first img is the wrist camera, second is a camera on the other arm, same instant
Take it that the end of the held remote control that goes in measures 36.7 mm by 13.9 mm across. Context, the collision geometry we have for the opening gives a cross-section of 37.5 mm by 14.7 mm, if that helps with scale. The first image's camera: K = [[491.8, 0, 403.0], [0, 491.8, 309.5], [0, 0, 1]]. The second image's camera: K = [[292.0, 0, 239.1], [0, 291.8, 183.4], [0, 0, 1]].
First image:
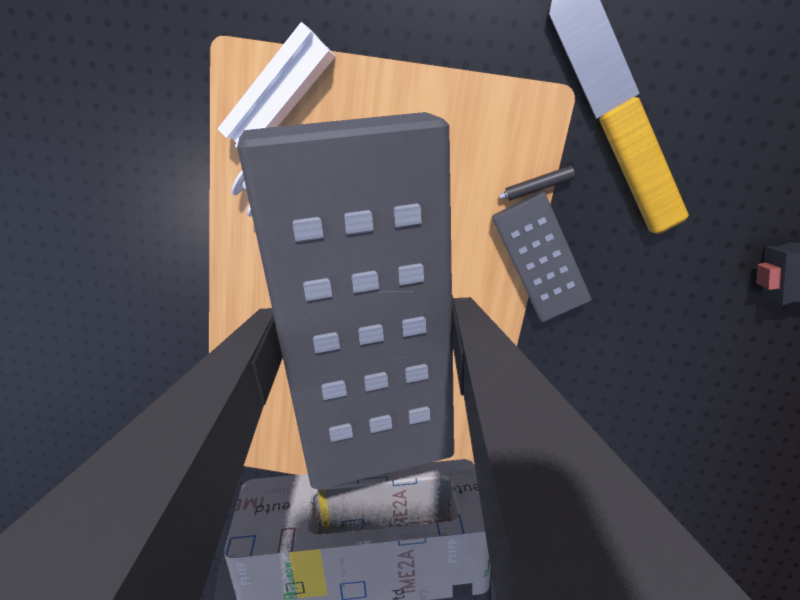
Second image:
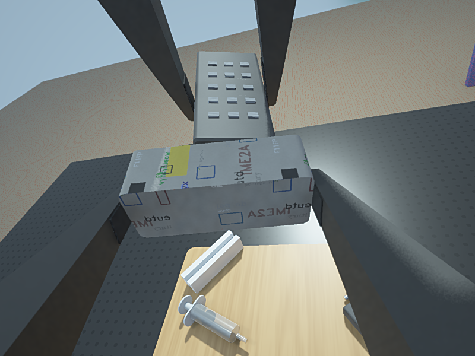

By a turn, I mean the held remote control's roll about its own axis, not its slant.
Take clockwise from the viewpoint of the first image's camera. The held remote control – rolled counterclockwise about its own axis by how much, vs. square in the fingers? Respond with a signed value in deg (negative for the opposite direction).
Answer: +14
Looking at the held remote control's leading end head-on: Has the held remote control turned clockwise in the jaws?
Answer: Yes
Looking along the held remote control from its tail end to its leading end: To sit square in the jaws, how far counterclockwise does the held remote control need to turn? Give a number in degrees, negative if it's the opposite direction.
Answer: -14
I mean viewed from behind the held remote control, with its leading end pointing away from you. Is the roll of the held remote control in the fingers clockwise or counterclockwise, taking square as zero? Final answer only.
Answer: Counterclockwise
